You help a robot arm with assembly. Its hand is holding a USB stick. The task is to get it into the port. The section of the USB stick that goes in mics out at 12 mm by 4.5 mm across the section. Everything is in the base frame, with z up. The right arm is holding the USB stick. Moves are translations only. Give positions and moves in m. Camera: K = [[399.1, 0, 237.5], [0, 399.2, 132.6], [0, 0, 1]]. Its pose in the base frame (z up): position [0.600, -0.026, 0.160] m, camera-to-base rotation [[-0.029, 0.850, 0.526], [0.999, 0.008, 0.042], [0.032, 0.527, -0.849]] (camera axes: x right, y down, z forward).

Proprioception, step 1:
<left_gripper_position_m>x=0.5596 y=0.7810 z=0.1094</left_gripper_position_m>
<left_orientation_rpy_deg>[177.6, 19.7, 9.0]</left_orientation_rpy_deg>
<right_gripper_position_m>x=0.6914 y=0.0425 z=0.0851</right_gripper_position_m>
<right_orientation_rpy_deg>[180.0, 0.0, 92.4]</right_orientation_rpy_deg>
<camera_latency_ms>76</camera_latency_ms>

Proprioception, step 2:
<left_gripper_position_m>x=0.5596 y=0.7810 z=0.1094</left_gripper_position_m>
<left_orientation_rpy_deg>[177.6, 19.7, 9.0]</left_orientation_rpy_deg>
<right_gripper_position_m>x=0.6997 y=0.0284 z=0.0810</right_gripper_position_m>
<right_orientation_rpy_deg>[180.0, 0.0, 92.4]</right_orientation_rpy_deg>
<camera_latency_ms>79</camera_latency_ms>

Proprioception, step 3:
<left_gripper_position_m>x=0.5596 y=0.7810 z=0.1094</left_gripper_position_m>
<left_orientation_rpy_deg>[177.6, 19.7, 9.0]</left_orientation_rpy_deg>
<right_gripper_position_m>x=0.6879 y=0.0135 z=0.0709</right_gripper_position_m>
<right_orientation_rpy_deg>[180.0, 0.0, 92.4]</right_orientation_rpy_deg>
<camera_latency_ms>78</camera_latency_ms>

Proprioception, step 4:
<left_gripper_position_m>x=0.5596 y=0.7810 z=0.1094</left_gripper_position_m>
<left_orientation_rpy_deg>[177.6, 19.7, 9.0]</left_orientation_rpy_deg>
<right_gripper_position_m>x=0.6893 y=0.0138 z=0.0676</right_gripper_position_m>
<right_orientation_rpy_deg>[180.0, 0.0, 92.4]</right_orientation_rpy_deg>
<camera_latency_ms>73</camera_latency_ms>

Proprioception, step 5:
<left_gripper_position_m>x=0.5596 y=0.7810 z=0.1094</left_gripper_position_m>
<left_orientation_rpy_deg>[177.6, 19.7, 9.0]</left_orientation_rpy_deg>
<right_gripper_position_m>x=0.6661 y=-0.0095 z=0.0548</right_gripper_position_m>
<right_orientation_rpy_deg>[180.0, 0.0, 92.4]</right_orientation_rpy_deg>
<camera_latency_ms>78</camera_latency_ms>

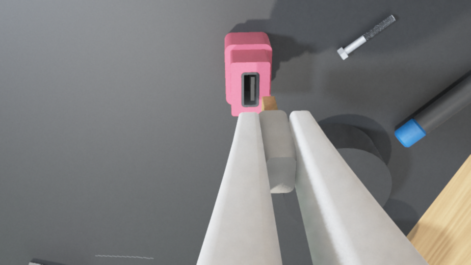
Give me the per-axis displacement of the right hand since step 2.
x=-0.0336 y=-0.0379 z=-0.0262
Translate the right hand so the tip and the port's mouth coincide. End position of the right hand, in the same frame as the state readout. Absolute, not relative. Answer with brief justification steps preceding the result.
Now at x=0.6661 y=-0.0095 z=0.0548
Move by x=-0.0034 y=-0.0058 z=-0.0097
x: 0.6661 - 0.0034 = 0.6627
y: -0.0095 - 0.0058 = -0.0153
z: 0.0548 - 0.0097 = 0.0451
Final answer: x=0.6627 y=-0.0153 z=0.0451
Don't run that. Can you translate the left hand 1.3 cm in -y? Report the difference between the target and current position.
x=0.0000 y=-0.0130 z=0.0000
